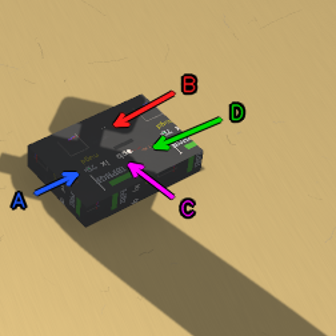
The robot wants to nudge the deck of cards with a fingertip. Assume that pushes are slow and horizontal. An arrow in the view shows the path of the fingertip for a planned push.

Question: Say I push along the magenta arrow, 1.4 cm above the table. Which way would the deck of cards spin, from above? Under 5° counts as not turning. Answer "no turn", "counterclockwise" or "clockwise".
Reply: no turn
